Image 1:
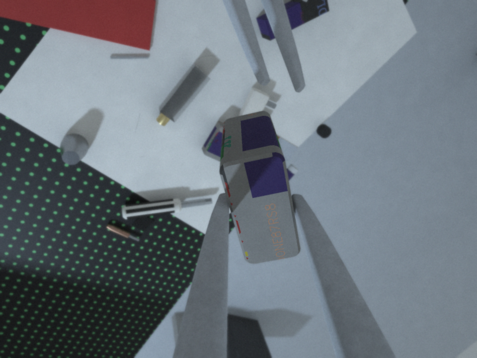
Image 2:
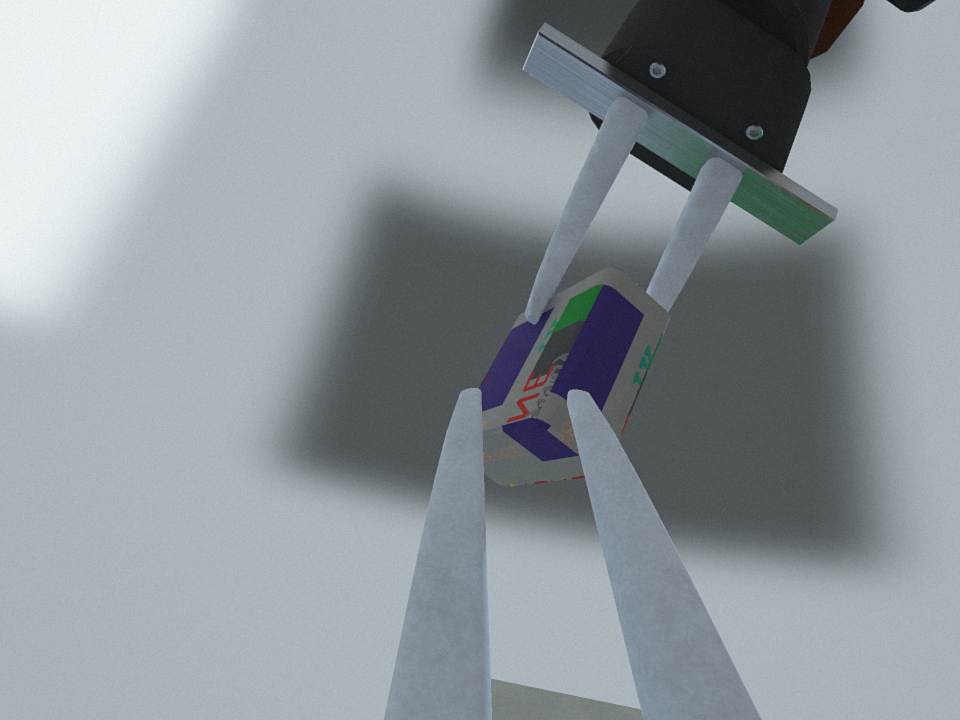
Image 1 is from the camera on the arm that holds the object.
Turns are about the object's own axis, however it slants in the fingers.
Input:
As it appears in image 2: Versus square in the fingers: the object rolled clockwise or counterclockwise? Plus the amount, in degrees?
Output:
14.5 deg clockwise
